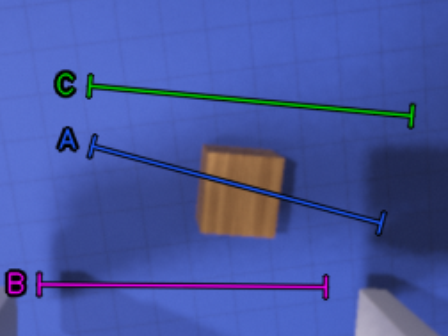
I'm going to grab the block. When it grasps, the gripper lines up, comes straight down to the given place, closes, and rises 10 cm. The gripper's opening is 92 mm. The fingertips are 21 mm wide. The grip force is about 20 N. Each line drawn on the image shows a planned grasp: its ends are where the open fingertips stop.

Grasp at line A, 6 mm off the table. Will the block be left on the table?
No.
